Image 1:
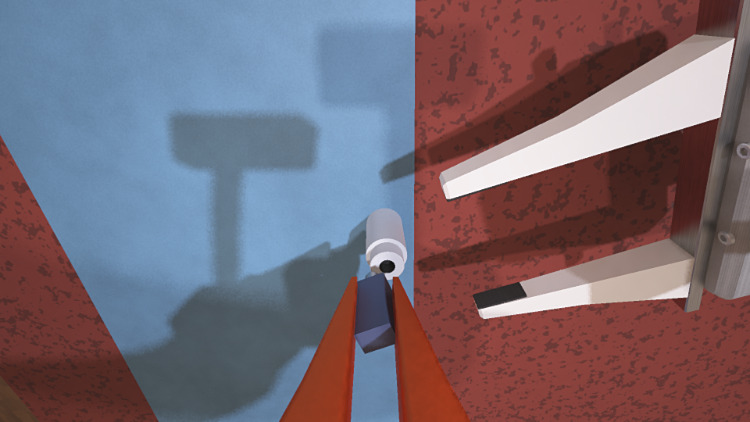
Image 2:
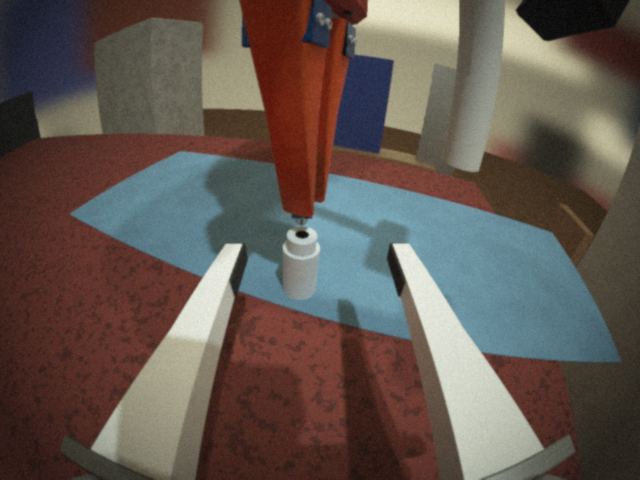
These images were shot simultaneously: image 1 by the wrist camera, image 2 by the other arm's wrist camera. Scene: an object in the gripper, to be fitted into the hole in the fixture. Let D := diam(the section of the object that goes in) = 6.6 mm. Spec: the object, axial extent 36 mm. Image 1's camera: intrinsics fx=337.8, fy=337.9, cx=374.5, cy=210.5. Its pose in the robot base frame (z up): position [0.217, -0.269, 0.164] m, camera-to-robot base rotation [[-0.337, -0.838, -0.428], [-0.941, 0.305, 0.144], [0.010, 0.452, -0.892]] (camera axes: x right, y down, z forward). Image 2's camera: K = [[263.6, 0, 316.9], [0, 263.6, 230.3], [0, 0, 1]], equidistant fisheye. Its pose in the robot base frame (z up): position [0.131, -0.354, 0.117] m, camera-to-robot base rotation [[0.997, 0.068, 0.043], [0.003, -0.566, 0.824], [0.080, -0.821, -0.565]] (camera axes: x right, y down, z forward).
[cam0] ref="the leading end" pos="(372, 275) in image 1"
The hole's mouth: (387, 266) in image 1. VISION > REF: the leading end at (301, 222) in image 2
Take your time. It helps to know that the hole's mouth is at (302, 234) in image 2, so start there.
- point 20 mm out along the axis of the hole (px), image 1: (389, 296)
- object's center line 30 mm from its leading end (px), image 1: (375, 326)
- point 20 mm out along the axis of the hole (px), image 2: (304, 199)
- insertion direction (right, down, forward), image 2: [-0.08, 0.82, 0.56]
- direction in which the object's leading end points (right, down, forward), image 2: [-0.07, 0.80, 0.60]
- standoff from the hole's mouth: 2.3 mm
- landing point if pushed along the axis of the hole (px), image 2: (301, 226)
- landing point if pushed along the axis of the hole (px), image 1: (372, 272)
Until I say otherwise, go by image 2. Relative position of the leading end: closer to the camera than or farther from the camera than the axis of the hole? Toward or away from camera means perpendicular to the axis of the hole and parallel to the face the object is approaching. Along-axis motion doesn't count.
farther
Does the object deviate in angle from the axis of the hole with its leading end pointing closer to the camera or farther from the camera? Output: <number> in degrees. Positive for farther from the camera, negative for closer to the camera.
2
